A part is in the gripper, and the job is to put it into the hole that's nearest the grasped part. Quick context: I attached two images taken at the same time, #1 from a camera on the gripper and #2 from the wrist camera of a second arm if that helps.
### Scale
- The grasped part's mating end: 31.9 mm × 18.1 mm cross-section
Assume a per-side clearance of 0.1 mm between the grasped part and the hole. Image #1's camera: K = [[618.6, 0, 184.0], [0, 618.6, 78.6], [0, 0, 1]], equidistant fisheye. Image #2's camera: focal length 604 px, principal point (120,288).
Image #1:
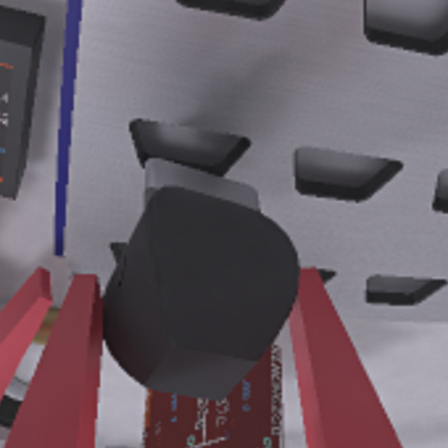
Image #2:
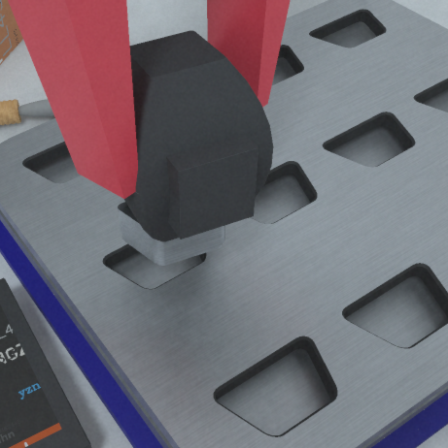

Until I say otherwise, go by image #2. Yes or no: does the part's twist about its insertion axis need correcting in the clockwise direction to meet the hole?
No

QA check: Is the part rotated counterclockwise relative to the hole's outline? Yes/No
No

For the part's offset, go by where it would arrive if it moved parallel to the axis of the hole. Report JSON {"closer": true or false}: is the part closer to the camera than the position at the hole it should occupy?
{"closer": true}

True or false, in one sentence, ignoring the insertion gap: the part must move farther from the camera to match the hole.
True, it must move farther from the camera.

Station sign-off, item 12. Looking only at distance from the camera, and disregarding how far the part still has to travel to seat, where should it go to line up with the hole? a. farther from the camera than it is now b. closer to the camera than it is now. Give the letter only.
a

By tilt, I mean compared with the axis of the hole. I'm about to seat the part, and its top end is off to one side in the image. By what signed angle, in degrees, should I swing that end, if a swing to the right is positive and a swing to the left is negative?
3°

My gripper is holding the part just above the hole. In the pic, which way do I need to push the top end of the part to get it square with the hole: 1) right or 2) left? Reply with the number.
1

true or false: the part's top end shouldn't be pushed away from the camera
true

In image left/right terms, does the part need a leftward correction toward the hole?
Yes

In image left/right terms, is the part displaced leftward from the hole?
No

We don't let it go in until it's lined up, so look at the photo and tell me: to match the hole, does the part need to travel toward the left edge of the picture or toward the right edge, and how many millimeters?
Toward the left edge, 5.8 mm
